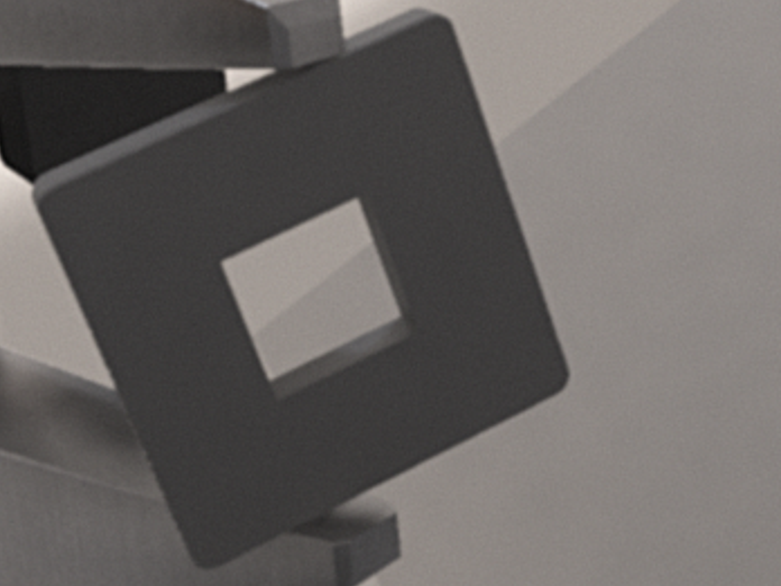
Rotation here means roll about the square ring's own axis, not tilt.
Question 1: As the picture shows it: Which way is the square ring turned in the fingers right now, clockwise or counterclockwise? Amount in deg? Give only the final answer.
counterclockwise, 15°
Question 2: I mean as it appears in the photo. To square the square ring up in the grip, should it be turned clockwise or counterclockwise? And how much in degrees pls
clockwise, 15°
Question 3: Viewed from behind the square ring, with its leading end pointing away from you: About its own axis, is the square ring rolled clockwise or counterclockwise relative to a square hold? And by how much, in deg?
clockwise, 15°
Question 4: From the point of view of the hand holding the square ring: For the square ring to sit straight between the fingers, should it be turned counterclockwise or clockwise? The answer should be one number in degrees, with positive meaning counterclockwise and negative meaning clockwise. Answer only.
15
